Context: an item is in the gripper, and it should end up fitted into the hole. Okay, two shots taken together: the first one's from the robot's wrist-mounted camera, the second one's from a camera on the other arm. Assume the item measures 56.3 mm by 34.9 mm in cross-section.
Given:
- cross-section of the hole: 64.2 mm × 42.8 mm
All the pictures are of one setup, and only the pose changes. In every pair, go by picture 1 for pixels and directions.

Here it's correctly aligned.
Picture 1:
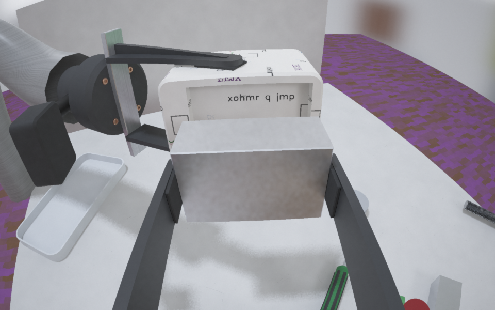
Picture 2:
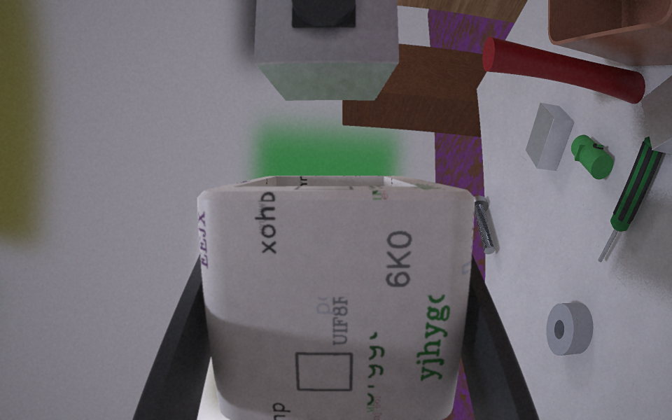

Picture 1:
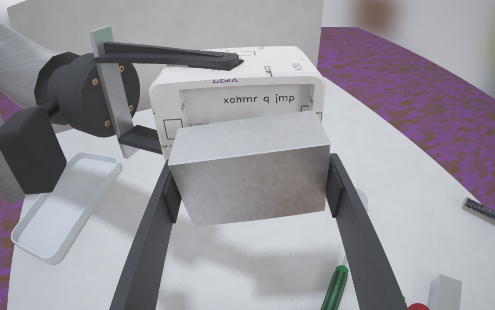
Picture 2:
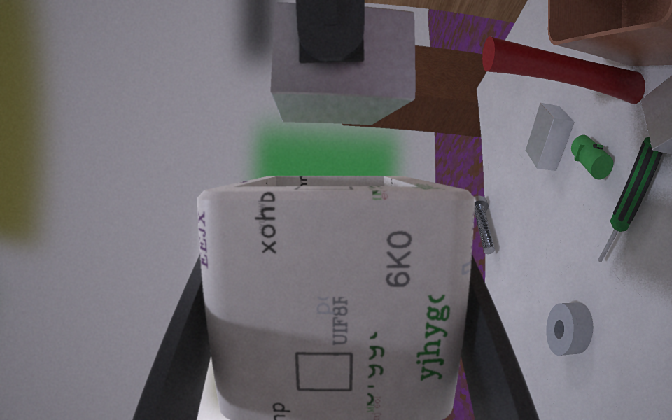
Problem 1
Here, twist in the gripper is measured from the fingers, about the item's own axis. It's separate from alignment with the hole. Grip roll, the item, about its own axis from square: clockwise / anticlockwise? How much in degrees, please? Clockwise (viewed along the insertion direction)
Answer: 5.2 degrees anticlockwise
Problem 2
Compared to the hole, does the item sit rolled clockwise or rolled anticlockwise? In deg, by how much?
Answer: 5.3 degrees anticlockwise
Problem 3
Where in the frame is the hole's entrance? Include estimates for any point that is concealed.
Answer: [248, 125]
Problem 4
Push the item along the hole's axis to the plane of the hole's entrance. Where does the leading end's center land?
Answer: [249, 128]
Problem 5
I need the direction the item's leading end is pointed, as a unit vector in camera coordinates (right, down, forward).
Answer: [-0.04, -0.60, 0.80]

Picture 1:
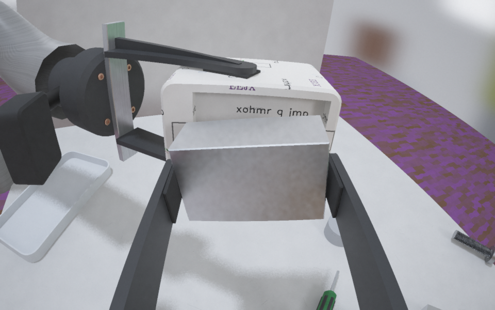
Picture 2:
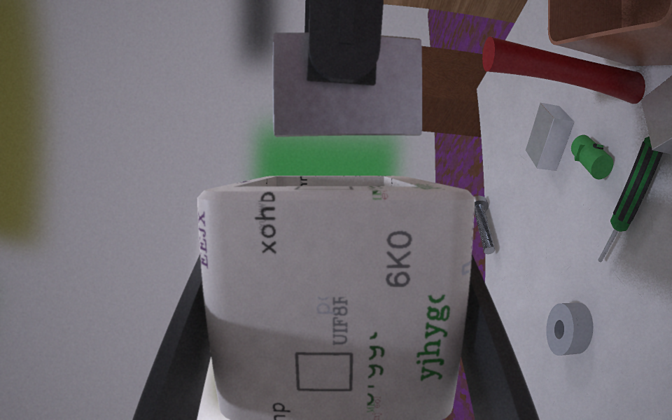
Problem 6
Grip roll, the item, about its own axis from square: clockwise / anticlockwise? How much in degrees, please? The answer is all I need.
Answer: 3.7 degrees anticlockwise
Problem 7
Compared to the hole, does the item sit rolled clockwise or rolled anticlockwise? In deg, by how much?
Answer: 9.6 degrees anticlockwise
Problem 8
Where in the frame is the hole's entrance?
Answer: [259, 137]
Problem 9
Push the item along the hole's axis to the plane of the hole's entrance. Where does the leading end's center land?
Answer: [254, 138]
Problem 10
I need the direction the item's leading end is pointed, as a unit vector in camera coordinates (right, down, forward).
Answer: [0.09, -0.51, 0.85]

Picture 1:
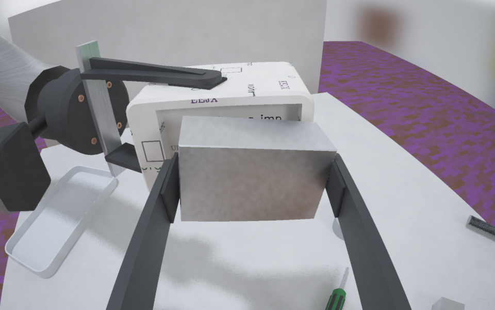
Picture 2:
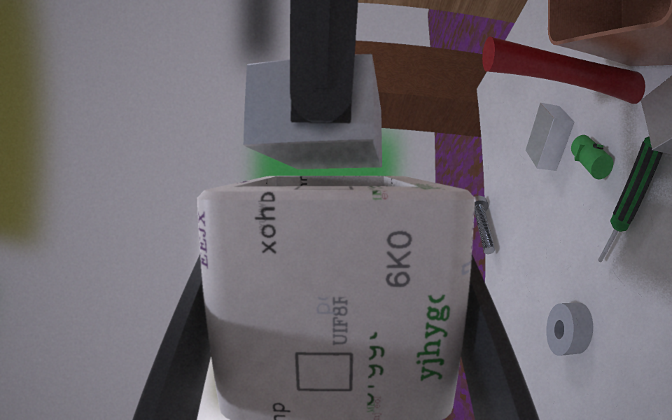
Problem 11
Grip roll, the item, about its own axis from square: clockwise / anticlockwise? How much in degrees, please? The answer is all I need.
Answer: 9.0 degrees clockwise
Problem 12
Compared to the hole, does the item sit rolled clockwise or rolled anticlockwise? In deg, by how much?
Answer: 9.0 degrees clockwise
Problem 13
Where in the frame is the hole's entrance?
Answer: [230, 148]
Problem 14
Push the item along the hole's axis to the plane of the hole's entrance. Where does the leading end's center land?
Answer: [247, 146]
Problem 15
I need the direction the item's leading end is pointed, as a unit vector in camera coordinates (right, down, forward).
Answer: [-0.14, -0.53, 0.84]
